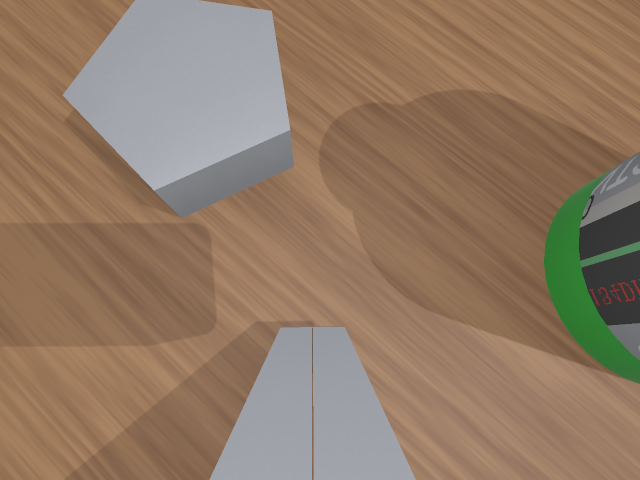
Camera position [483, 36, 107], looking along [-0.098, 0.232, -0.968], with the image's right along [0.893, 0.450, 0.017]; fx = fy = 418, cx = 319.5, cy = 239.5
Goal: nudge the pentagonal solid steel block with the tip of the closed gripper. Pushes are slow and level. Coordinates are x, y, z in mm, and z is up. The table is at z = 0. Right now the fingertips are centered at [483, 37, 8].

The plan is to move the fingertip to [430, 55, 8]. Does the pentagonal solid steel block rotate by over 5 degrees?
Yes.
